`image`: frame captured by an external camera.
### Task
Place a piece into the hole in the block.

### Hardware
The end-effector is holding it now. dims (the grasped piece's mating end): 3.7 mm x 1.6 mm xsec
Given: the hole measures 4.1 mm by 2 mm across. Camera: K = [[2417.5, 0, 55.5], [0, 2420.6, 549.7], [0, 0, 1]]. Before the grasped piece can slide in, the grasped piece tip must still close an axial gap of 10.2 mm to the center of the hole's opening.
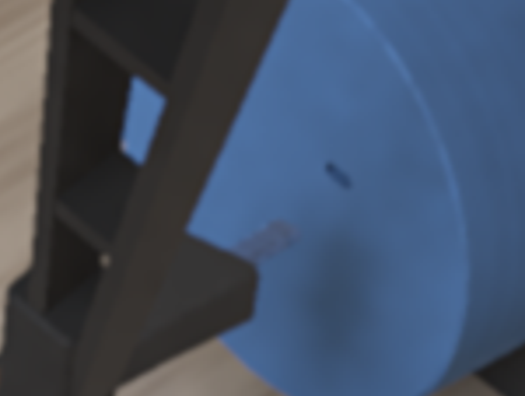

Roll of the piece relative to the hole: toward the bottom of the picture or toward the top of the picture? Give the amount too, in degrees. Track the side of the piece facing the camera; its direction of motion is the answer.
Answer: Hard to tell from this view: somewhere between 23 deg up and 18 deg down. A closer look or another angle would help.
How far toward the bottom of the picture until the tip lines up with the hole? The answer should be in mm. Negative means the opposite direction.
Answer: -2.6
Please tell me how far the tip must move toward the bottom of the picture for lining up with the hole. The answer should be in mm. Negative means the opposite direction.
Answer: -2.6
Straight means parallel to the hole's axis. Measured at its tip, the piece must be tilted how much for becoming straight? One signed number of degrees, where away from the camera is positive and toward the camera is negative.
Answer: -14°
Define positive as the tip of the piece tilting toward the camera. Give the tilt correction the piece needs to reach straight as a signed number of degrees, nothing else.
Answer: 14
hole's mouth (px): (338, 176)
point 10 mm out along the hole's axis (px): (270, 209)
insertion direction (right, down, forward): [0.78, -0.43, 0.45]
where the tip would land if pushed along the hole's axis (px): (356, 194)
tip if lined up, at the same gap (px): (269, 210)
